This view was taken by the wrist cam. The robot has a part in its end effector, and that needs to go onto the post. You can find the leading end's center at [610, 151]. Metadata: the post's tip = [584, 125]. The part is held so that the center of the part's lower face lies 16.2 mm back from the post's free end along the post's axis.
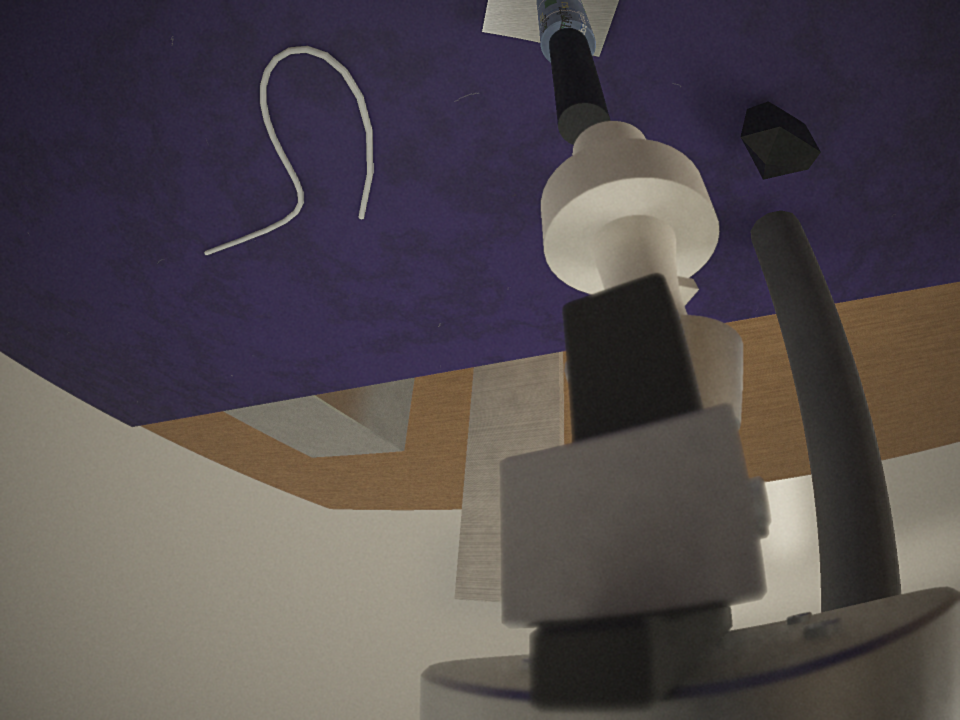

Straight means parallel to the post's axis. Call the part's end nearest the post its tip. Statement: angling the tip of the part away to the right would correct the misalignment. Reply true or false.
true
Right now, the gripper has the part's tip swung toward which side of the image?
Left
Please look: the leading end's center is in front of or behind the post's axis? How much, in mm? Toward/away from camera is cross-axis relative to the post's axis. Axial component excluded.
in front, 1 mm
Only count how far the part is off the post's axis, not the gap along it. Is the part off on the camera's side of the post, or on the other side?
the camera's side
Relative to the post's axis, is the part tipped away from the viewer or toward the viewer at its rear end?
away
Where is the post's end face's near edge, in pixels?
[579, 103]
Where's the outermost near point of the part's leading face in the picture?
[605, 121]
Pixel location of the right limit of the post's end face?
[610, 121]
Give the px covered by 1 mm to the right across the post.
3.4
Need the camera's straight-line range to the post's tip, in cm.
14.6 cm
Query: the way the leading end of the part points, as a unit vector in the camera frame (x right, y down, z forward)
[0.03, -0.89, 0.45]
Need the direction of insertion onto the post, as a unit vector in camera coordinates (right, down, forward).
[0.07, -0.87, 0.49]
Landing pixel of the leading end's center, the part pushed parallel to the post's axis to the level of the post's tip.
[603, 120]
